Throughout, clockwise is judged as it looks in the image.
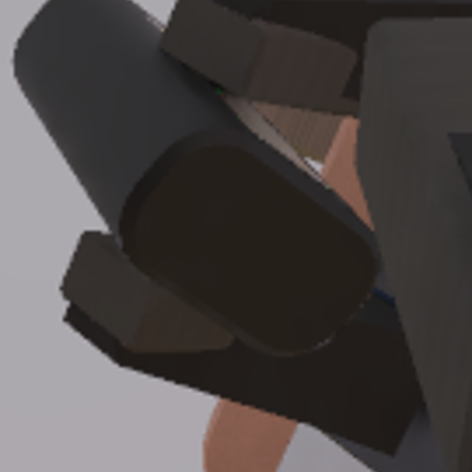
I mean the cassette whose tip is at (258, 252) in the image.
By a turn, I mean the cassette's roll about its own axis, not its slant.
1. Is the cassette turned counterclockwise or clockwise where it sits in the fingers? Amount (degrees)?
Clockwise, 18°
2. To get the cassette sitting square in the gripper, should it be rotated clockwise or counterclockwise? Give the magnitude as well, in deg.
Counterclockwise, 18°
